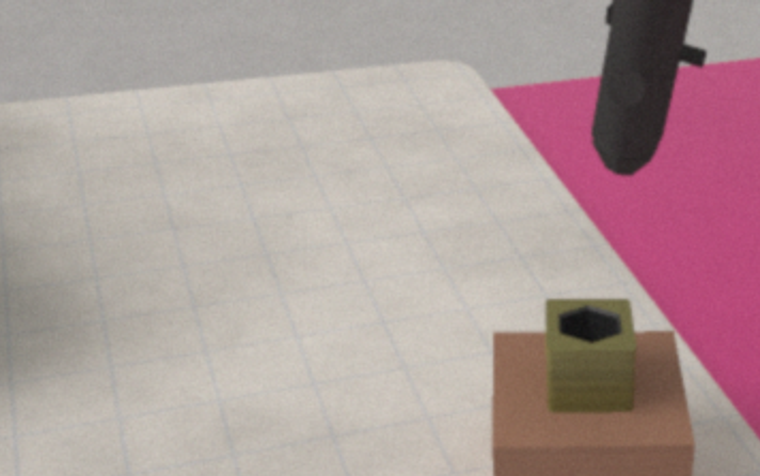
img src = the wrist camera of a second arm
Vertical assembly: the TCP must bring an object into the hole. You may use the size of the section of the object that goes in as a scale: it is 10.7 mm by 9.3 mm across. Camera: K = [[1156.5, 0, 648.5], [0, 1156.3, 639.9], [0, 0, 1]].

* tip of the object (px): [620, 169]
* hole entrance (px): [589, 323]
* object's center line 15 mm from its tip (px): [640, 68]
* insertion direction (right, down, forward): [-0.05, 0.69, 0.72]
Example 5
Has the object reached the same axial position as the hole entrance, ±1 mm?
no
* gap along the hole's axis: 28 mm
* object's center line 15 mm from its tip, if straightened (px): [623, 67]
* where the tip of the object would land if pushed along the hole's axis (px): [615, 331]
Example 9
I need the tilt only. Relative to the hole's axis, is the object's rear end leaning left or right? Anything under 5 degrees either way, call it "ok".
right
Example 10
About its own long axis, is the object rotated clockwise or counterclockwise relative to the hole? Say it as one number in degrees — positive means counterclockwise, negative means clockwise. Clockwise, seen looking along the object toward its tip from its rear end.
-17
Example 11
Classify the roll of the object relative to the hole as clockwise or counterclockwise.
clockwise
